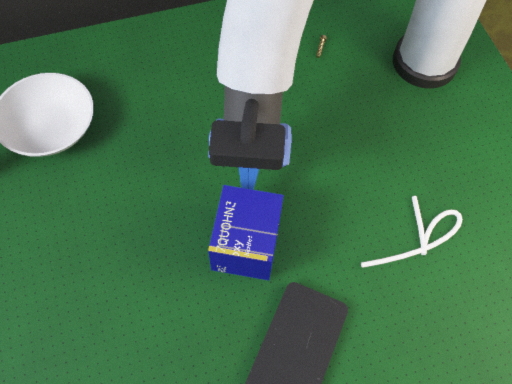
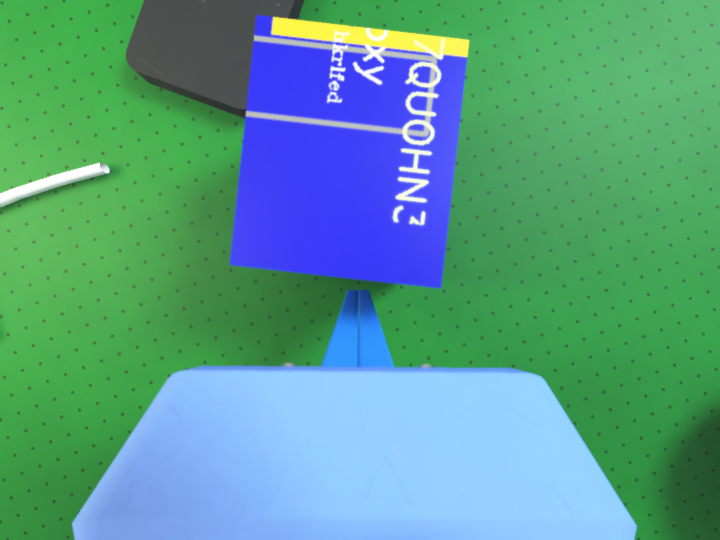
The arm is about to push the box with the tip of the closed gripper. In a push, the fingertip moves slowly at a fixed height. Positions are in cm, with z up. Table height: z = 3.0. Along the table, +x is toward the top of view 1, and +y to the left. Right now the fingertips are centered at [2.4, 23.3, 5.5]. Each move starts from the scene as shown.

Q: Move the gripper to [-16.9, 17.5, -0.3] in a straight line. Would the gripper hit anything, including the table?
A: Yes

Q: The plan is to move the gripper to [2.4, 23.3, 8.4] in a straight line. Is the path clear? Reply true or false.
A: true

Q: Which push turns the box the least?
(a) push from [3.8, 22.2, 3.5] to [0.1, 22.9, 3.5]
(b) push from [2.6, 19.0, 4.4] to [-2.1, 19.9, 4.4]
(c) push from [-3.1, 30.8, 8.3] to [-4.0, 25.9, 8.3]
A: (a)

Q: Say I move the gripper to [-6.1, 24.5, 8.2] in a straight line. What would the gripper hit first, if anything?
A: The box

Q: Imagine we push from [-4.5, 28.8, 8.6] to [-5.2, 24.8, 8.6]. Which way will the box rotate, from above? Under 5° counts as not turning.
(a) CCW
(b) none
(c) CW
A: a
